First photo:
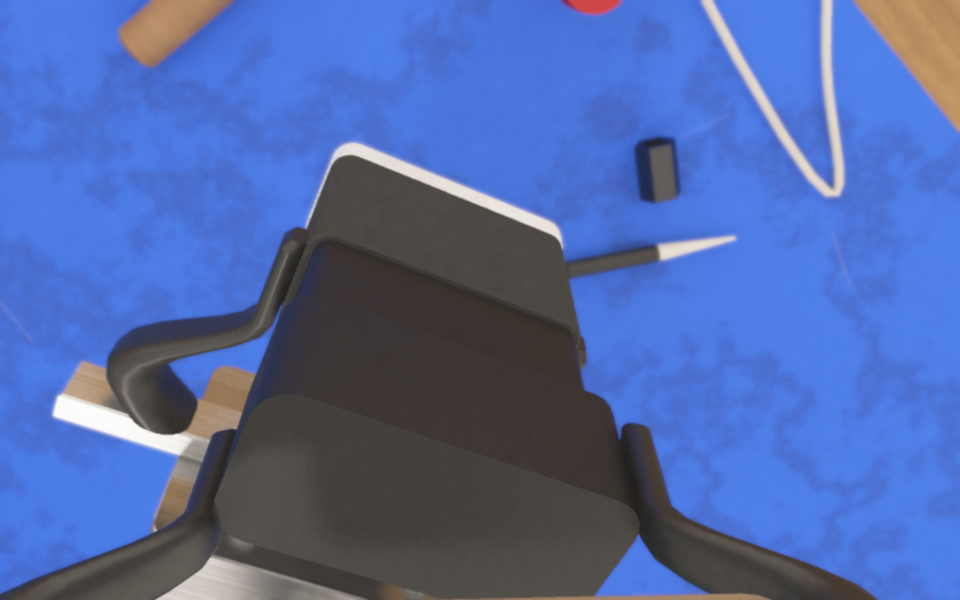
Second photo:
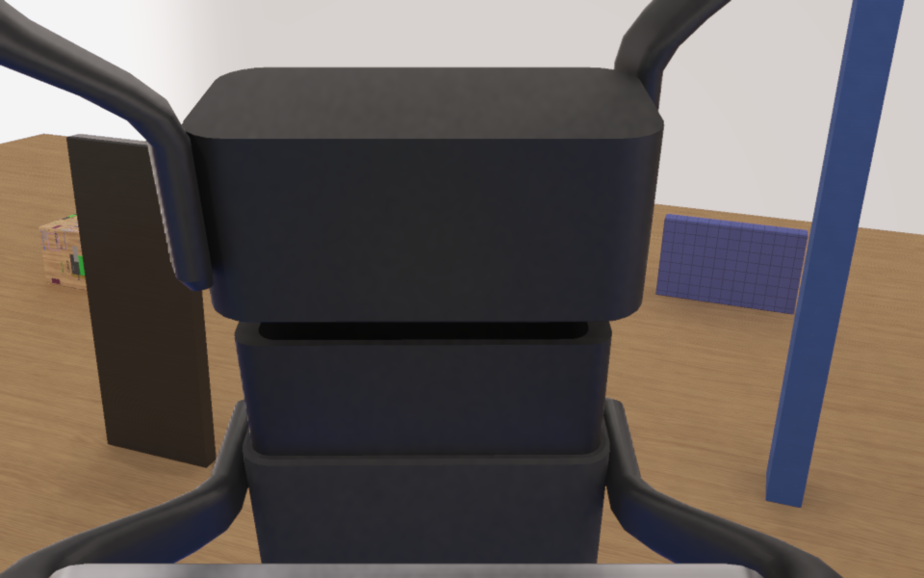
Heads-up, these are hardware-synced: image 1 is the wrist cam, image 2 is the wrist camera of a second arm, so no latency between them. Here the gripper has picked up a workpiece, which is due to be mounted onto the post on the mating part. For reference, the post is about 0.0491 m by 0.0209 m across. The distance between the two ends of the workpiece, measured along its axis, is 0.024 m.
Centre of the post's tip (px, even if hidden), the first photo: [428, 394]
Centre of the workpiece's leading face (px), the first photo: [433, 411]
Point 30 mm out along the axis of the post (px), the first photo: [422, 531]
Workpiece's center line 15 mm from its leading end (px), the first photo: [430, 476]
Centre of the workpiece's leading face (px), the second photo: [429, 270]
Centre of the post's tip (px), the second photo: [425, 302]
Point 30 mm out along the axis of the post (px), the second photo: [419, 88]
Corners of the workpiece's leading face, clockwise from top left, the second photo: [246, 226], [615, 225], [650, 323], [201, 323]
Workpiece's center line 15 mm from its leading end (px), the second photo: [427, 166]
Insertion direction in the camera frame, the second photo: [0.00, 0.86, 0.51]
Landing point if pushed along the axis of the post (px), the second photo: [429, 299]
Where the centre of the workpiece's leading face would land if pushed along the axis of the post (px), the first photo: [433, 392]
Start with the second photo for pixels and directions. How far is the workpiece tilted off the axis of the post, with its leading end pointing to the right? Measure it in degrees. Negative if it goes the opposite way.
-0.1
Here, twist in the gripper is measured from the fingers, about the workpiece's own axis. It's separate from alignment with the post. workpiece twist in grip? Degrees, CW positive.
+24.6°
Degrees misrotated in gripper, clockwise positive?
+24.6°
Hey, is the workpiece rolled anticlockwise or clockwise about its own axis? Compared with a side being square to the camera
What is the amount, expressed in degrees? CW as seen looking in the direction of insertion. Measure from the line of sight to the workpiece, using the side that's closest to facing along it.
2.1 degrees clockwise
